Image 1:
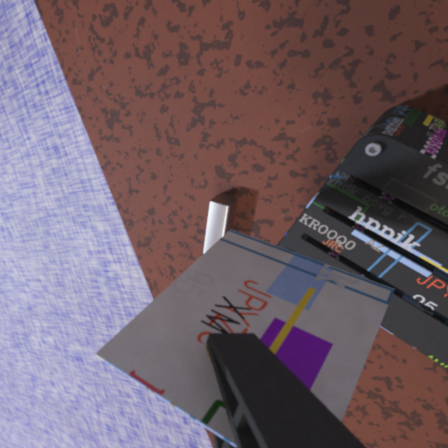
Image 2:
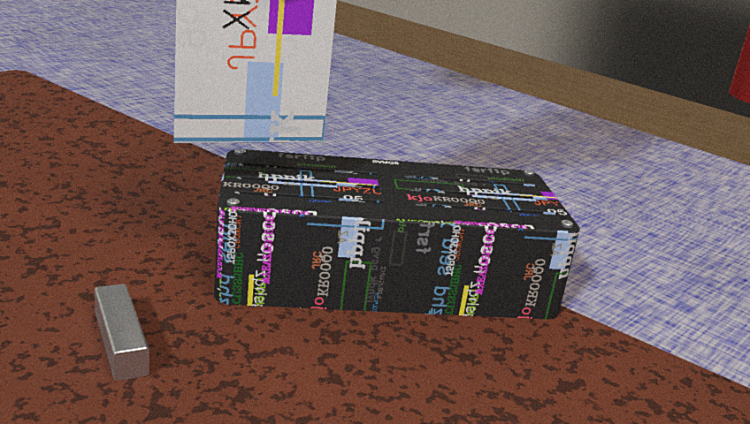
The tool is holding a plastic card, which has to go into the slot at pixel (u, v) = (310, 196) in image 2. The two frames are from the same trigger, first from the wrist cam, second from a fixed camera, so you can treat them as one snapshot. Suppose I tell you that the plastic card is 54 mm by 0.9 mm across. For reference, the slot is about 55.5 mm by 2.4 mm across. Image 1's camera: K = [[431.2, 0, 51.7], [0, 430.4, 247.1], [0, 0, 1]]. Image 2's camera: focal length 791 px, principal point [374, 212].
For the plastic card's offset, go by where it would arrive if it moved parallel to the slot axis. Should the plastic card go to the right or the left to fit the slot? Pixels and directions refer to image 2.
It should go to the right.
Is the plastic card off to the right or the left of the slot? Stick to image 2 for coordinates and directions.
It's off to the left.
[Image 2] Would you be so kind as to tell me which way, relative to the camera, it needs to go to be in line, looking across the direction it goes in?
Toward the camera
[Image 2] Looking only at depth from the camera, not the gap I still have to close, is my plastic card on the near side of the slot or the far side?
It's on the far side.
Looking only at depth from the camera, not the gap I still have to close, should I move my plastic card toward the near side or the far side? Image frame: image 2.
Toward the near side.
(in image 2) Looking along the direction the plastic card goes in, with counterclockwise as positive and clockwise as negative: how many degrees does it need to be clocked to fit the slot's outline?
-15°
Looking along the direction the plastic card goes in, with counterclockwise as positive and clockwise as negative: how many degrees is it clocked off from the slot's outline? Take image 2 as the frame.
15°
